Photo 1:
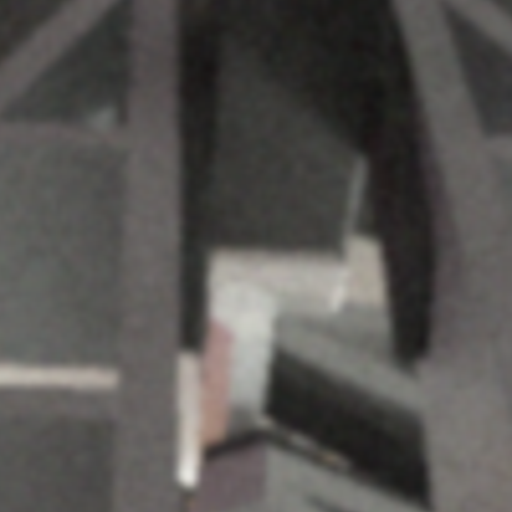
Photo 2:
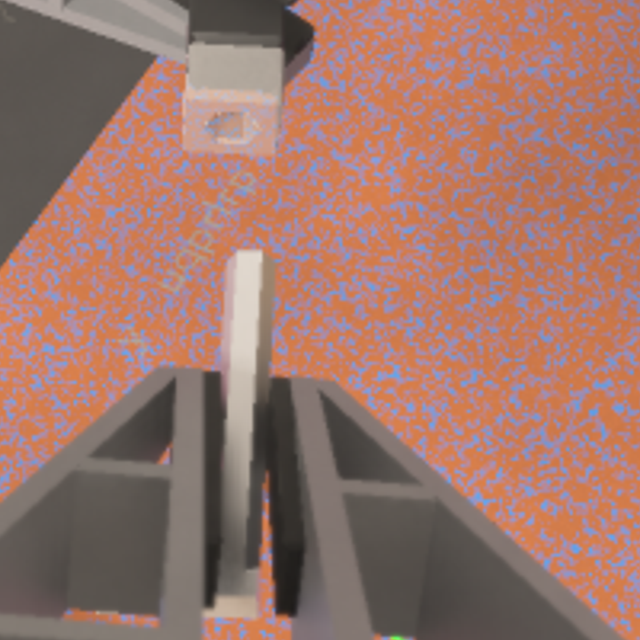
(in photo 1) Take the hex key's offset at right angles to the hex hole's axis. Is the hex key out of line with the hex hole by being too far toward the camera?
No
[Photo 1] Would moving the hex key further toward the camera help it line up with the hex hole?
Yes
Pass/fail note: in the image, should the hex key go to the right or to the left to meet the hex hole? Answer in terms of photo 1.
To the right
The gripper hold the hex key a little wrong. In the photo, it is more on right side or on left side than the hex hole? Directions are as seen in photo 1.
Left side
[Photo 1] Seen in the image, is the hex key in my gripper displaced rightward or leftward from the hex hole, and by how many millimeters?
Leftward, 1.1 mm
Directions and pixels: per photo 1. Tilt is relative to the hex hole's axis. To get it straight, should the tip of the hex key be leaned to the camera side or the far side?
Lean it 2° to the camera side.
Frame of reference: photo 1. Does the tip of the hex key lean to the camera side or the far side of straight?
It leans to the far side, by 2°.
